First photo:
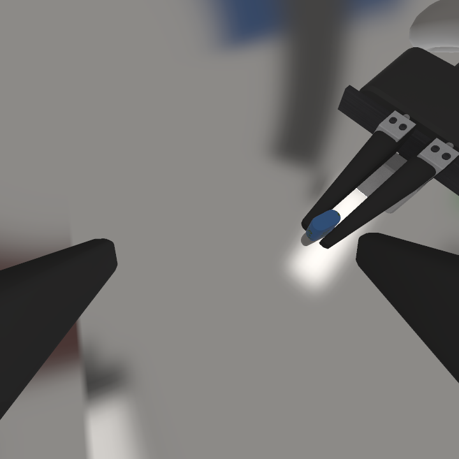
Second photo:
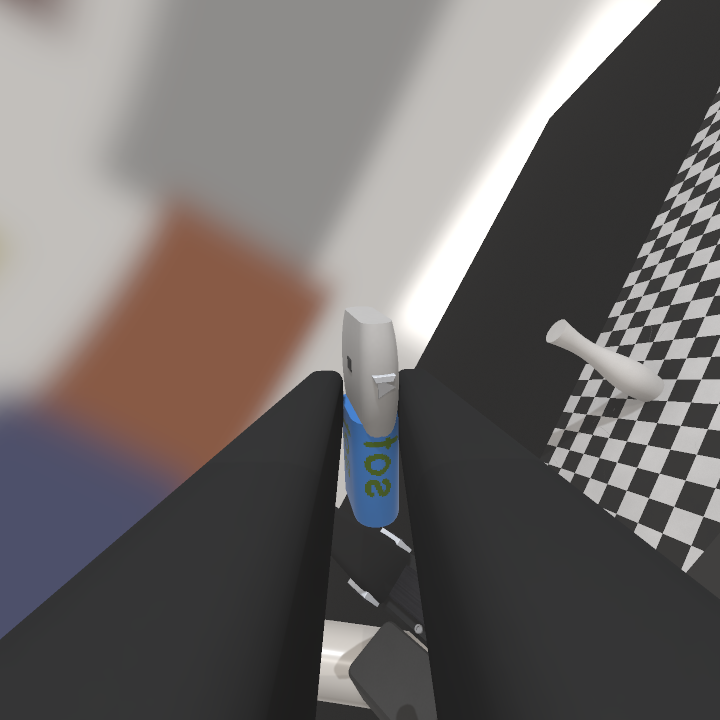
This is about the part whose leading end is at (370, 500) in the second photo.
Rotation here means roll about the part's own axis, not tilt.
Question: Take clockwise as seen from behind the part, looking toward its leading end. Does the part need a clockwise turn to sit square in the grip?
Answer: Yes

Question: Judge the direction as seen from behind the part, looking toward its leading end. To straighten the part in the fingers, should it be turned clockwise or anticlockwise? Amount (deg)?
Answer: 14° clockwise

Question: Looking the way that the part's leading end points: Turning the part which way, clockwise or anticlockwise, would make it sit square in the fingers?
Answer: Clockwise

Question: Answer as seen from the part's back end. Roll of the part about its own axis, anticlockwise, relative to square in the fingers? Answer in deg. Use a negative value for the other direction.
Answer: 14
